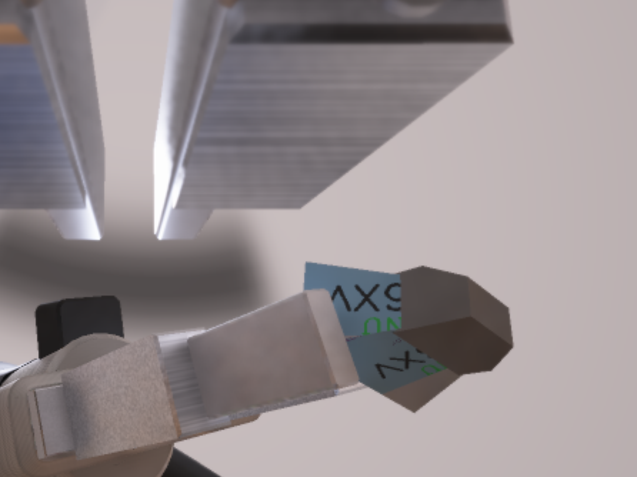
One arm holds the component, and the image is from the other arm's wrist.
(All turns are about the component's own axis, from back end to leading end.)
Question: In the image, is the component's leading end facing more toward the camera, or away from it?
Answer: Toward
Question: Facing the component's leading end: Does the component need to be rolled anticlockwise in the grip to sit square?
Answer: Yes
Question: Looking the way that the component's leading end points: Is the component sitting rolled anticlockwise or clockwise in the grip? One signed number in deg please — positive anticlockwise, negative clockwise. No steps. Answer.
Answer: 29
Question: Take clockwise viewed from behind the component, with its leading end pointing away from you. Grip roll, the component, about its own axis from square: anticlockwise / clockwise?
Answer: Anticlockwise
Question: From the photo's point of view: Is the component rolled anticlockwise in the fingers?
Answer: No
